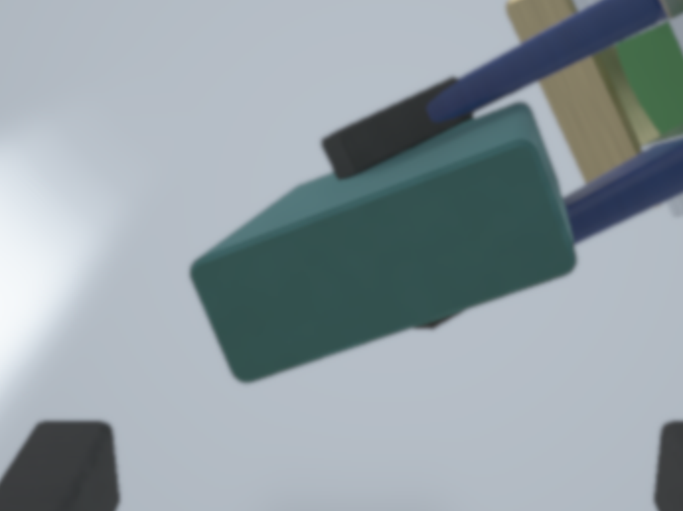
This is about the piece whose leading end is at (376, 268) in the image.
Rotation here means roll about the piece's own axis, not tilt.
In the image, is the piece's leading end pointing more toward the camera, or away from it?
Toward
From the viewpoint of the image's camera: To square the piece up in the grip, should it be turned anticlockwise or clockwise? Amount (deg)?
Anticlockwise, 4°
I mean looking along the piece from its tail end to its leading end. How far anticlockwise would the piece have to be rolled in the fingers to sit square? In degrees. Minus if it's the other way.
-4
